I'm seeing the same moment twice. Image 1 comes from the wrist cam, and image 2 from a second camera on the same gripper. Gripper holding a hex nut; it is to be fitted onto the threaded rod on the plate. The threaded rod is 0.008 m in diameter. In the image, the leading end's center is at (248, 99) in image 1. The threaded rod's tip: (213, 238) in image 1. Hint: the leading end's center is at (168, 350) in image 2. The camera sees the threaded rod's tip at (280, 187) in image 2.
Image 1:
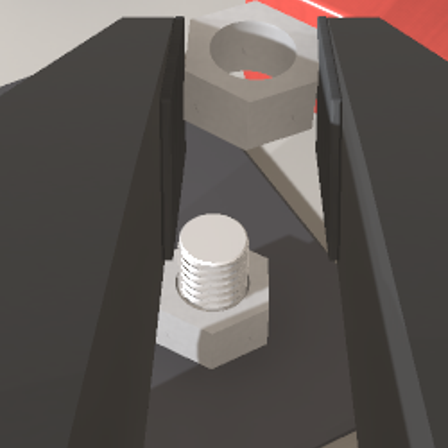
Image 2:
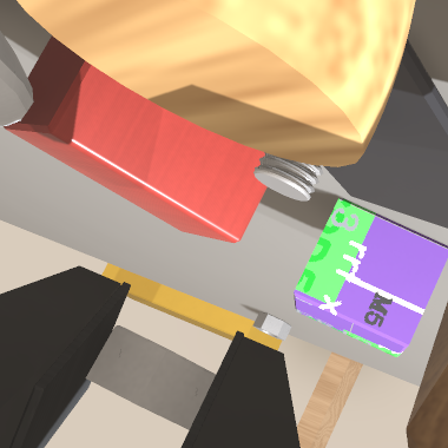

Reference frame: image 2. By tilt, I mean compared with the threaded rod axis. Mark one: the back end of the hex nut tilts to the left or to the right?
left
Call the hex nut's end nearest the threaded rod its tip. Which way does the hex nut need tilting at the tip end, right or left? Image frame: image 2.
Left
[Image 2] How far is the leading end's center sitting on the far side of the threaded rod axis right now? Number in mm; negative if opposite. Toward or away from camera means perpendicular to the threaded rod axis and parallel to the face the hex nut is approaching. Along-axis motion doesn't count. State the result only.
-2.3
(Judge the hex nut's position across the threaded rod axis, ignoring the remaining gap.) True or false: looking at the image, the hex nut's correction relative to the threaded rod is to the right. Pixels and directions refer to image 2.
True
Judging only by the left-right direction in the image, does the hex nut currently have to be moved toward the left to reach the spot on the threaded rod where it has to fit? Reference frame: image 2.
No
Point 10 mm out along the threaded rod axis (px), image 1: (214, 176)
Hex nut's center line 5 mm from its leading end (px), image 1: (251, 63)
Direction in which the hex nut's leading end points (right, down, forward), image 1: [-0.07, 0.71, 0.70]
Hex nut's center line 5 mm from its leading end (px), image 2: (146, 389)
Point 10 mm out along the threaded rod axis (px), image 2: (245, 259)
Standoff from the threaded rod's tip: 23.9 mm
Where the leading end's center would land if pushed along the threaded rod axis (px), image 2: (258, 171)
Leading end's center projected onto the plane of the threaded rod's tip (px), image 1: (242, 255)
